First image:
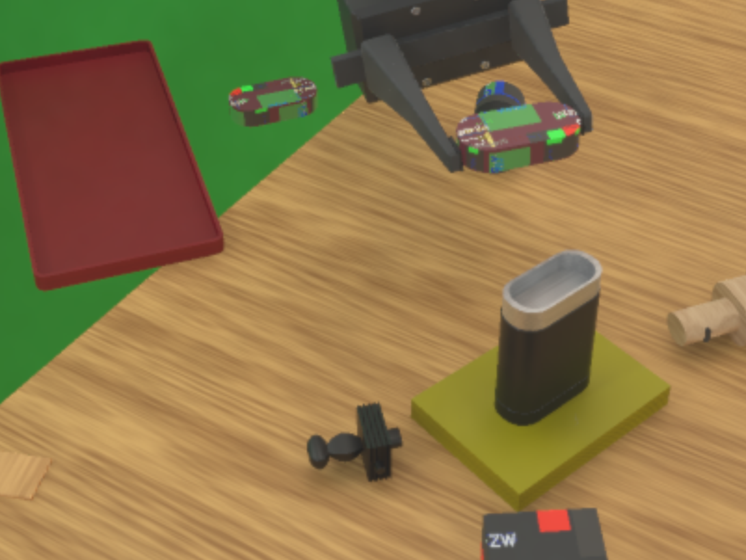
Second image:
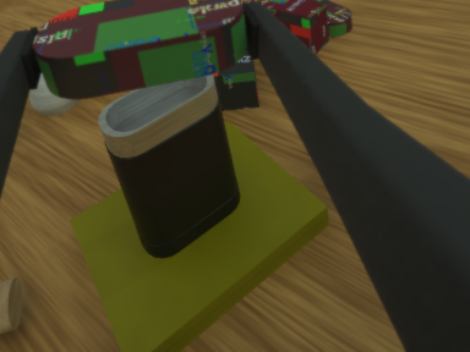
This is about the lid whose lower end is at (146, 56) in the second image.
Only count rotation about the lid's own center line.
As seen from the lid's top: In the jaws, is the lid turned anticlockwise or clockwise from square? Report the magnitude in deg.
Clockwise, 2°

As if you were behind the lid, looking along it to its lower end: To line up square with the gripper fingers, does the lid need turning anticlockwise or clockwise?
Anticlockwise

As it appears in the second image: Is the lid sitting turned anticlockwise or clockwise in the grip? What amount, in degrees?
Clockwise, 2°

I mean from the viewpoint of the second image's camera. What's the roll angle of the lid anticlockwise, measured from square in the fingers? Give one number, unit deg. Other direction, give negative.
-2
